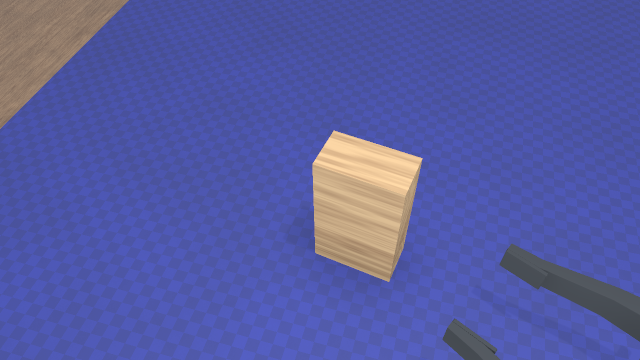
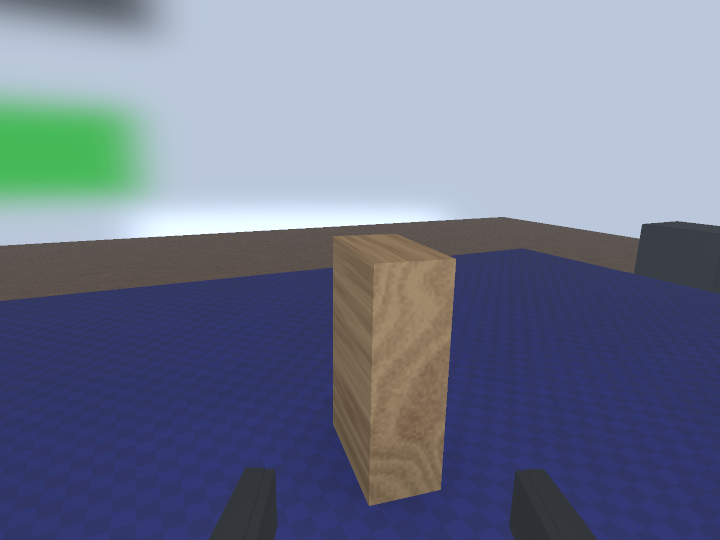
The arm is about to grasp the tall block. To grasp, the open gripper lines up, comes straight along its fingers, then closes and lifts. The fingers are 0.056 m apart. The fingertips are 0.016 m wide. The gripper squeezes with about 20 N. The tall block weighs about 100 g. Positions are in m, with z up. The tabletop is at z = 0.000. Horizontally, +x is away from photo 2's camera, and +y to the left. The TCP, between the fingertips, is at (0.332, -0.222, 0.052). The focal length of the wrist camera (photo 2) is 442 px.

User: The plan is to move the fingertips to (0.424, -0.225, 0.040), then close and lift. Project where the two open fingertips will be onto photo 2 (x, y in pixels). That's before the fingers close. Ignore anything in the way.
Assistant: (320, 366) and (445, 367)

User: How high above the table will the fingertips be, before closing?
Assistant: 0.040 m

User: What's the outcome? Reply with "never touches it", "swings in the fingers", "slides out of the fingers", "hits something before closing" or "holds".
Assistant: holds

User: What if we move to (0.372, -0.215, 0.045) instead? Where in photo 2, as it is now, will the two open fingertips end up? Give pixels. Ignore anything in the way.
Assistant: (277, 423) and (447, 424)

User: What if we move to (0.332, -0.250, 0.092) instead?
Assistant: (397, 337) and (655, 340)

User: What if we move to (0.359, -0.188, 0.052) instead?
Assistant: (178, 428) and (366, 430)

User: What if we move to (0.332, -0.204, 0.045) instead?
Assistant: (200, 519) and (431, 520)
